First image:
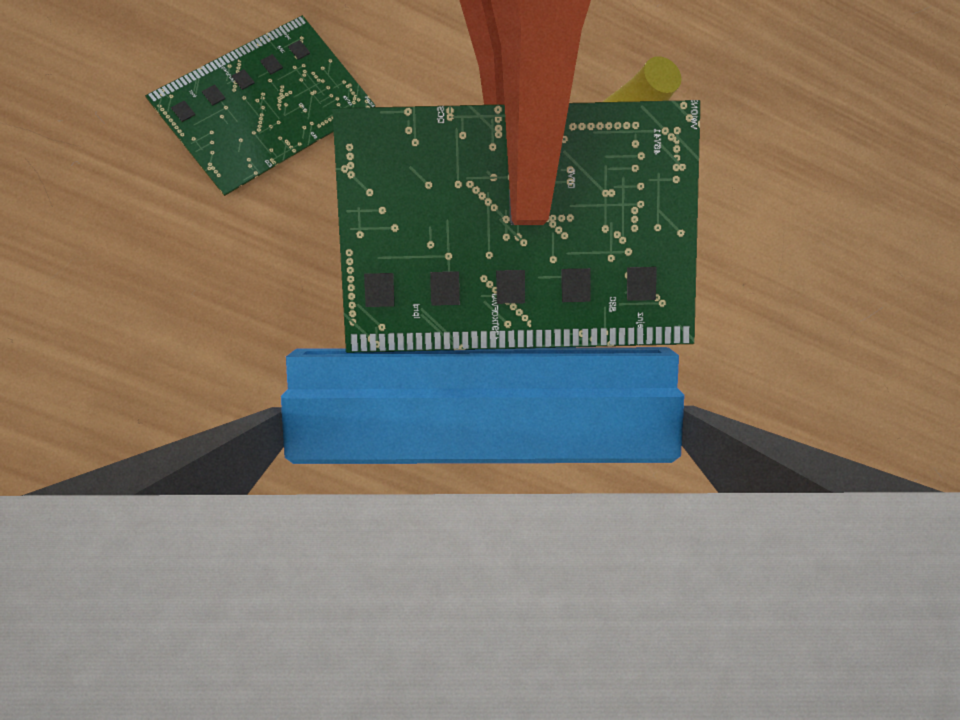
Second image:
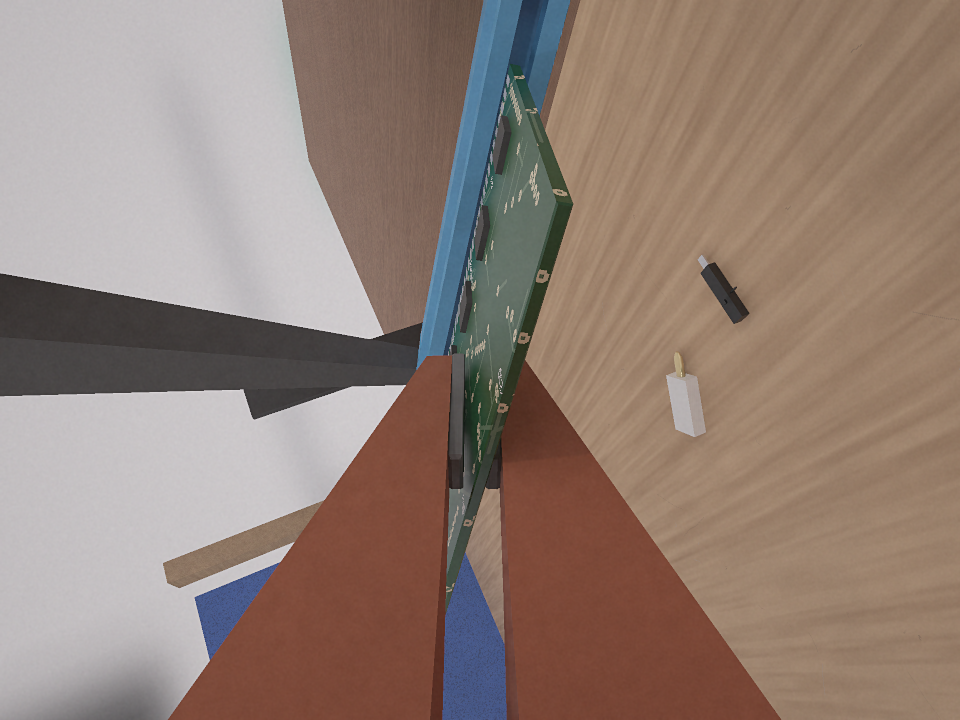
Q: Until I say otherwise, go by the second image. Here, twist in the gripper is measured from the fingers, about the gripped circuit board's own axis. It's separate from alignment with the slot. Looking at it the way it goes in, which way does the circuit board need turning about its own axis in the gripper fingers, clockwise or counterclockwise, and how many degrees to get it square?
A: 11° counterclockwise

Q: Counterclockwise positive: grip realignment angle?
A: +11°

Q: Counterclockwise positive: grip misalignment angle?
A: -11°

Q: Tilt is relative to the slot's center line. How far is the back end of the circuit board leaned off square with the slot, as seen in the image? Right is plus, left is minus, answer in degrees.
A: 2°

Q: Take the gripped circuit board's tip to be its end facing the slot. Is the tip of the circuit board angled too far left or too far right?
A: Too far left

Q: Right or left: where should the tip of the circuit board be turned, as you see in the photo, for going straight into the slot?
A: right

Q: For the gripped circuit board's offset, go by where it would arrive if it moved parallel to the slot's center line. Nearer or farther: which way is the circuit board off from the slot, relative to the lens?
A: Farther

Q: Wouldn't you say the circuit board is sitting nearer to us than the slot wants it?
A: No

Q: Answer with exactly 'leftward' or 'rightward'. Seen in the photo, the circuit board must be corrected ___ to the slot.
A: rightward
